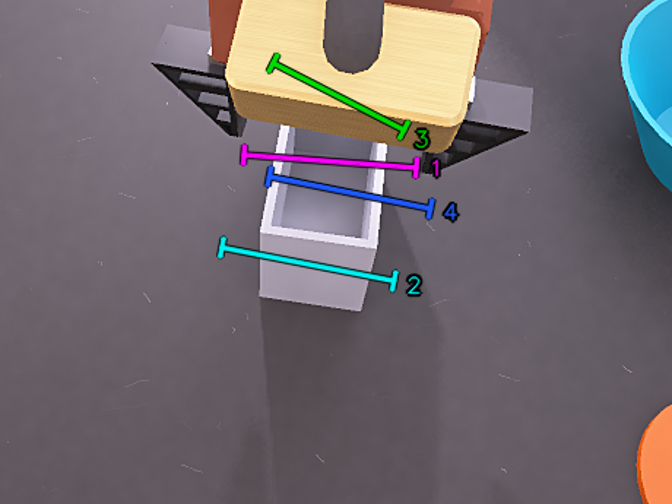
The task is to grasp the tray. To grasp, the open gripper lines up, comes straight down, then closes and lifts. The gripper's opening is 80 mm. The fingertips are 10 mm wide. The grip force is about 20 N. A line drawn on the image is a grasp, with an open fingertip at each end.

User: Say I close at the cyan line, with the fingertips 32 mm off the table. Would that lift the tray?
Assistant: Yes
